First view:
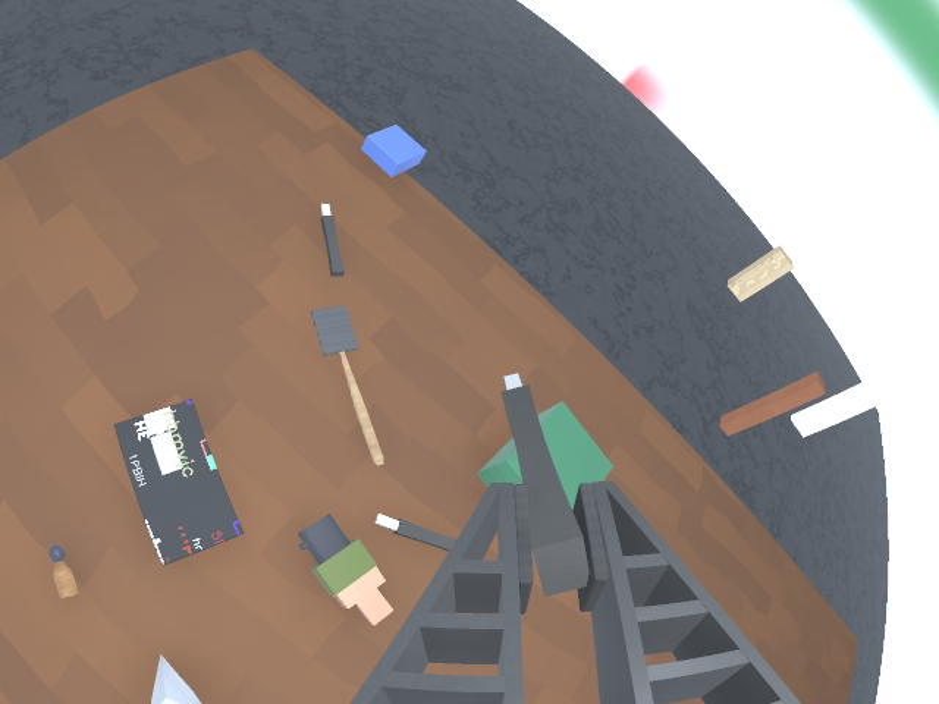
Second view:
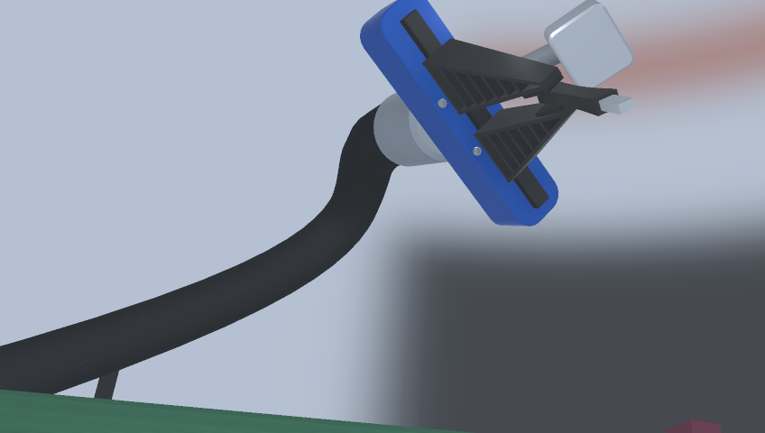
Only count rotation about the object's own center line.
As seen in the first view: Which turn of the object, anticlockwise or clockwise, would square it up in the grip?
clockwise
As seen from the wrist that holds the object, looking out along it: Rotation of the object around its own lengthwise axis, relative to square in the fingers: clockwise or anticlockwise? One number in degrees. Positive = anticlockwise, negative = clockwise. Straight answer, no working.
15
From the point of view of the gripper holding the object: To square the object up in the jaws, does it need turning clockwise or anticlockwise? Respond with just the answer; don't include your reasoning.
clockwise
